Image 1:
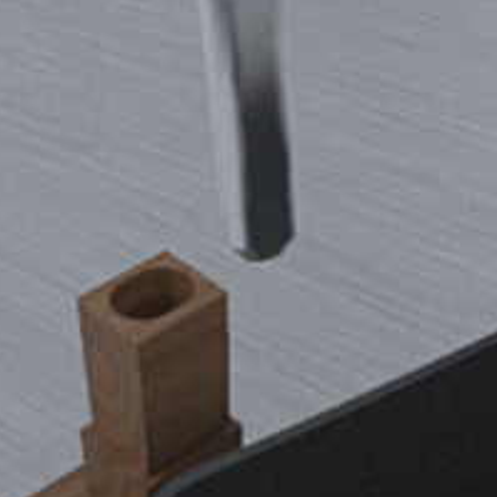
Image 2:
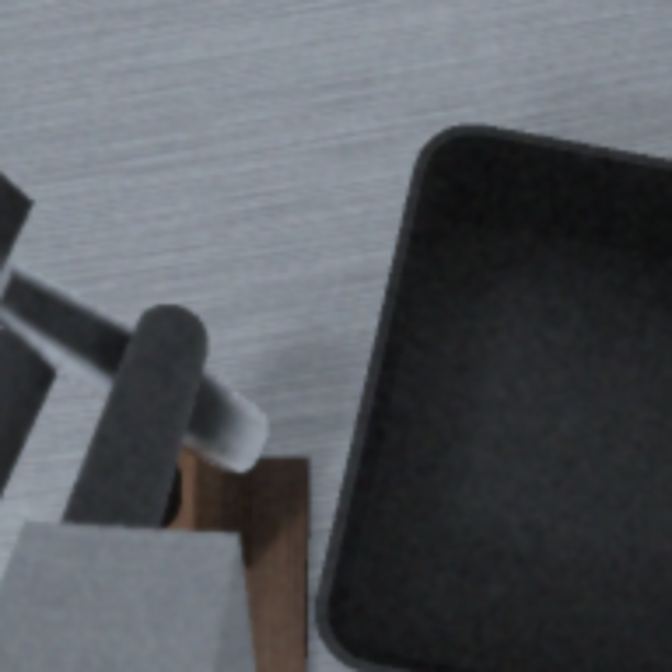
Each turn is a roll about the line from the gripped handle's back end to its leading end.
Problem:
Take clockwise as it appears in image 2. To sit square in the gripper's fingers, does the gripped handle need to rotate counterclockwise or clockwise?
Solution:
counterclockwise

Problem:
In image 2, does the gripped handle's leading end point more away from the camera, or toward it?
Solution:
away

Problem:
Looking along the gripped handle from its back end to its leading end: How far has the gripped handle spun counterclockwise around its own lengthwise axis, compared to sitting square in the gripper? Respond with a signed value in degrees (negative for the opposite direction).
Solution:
-21

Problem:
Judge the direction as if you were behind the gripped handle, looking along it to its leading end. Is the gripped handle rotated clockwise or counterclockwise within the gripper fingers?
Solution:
clockwise

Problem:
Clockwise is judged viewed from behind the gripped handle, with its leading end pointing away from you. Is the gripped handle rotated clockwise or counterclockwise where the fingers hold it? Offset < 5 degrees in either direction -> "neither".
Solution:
clockwise

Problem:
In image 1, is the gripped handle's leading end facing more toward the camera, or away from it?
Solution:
away
